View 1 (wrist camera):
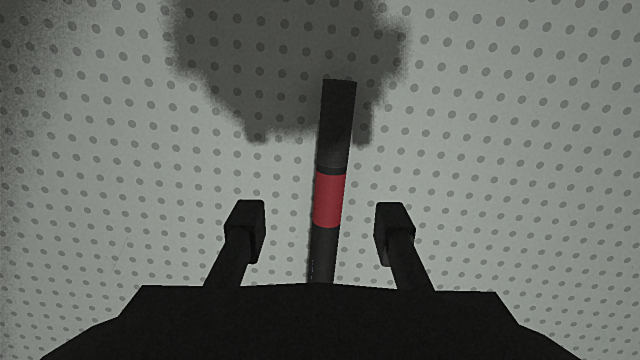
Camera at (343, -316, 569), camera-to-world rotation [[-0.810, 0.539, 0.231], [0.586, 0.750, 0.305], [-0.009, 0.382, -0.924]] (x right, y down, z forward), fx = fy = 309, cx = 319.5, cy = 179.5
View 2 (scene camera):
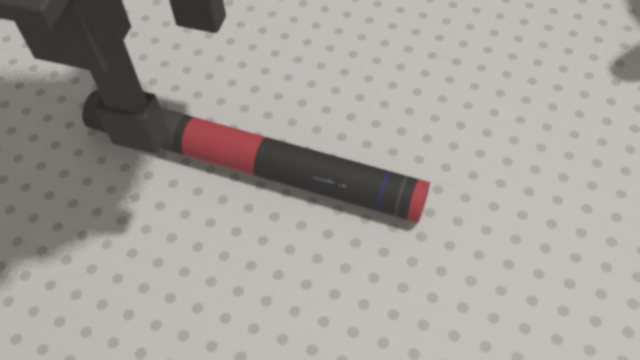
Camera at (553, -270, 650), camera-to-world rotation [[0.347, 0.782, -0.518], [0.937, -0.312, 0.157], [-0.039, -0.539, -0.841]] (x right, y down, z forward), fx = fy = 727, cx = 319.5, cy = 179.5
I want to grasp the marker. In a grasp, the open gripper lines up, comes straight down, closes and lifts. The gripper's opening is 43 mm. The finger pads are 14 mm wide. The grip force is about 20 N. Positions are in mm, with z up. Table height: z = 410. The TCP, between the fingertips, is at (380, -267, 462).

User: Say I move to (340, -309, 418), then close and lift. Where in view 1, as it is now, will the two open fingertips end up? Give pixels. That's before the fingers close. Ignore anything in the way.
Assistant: (291, 61) and (385, 62)

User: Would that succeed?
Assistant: No
